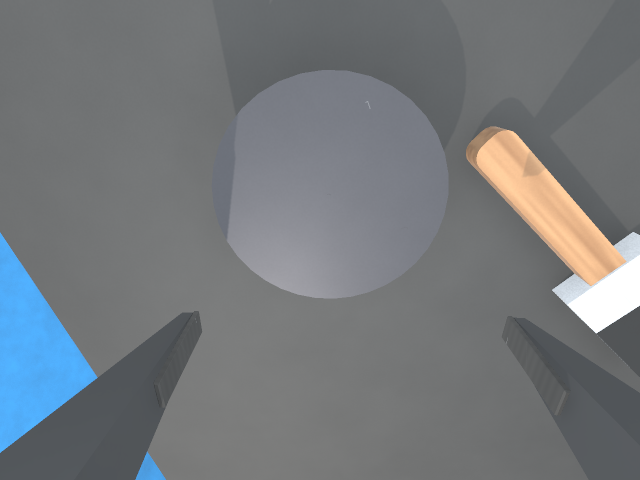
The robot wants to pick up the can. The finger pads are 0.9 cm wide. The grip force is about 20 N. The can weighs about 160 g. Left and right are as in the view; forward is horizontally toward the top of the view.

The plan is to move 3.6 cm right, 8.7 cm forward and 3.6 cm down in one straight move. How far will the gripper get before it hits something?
About 7.0 cm

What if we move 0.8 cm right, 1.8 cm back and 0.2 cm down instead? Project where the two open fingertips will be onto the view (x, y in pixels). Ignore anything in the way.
(232, 357) and (513, 362)

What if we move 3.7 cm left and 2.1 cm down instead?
(123, 287) and (384, 291)

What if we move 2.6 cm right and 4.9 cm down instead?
(290, 255) and (511, 258)

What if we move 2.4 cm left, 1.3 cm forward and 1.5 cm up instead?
(96, 316) and (454, 321)
